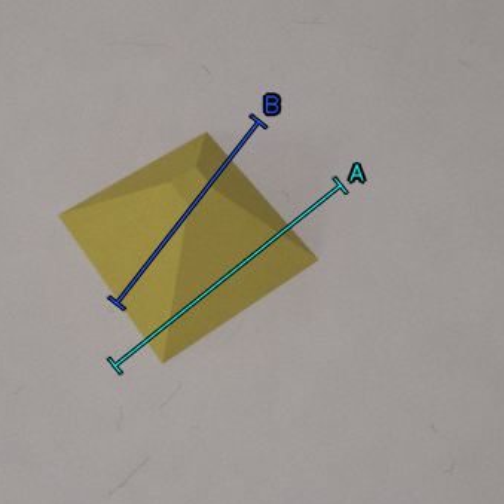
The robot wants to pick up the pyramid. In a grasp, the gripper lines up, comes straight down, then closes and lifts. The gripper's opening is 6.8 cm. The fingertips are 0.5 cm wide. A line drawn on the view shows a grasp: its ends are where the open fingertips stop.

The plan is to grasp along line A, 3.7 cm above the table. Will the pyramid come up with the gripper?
No
